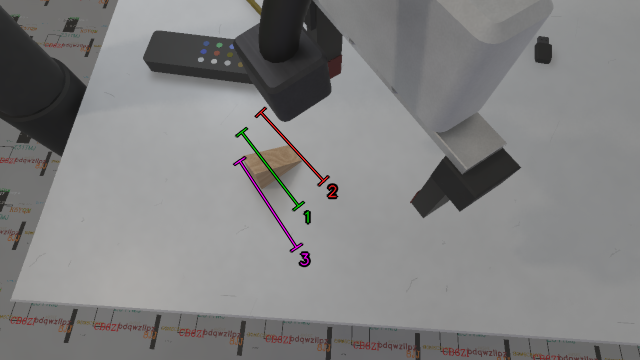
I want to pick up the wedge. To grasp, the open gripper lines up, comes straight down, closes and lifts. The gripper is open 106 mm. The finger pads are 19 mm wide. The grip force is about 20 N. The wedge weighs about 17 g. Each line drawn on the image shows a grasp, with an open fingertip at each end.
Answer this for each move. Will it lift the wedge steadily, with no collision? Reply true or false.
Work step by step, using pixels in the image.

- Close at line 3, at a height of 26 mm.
Open fingertips: (239, 161) and (296, 247)
Way in: clear.
The fingers overlap it by 15 mm from their tips.
They meet a corner or a slope.
That's too steep for friction to hold.
Answer: false
